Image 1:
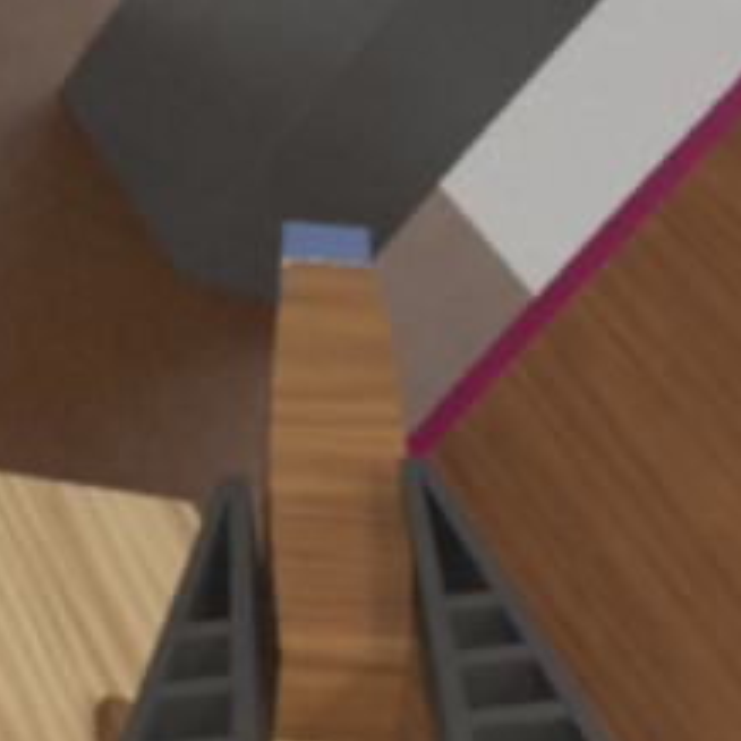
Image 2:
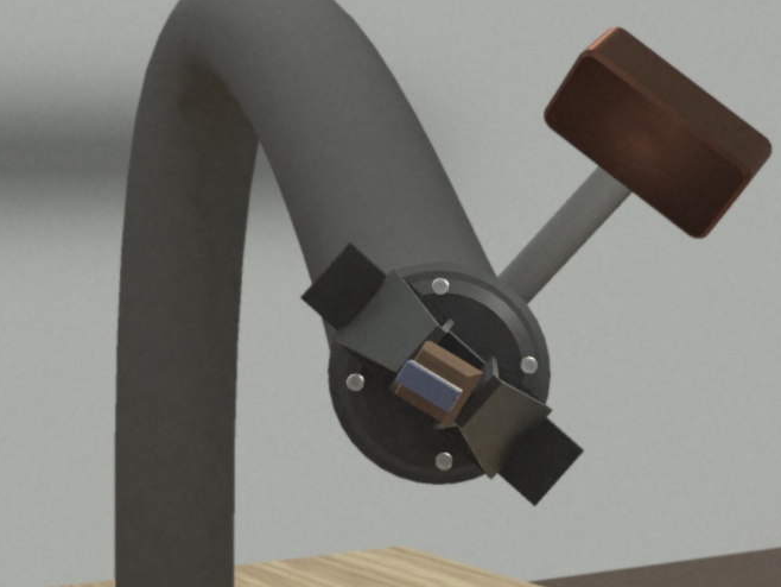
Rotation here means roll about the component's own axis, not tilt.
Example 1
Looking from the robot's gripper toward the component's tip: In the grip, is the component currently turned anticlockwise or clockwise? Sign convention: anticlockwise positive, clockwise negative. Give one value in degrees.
-11
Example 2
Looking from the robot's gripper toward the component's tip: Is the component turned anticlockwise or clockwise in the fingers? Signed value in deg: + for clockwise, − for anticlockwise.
11
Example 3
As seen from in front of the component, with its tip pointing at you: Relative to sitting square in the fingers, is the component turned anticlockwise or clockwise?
anticlockwise
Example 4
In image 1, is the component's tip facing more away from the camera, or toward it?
away
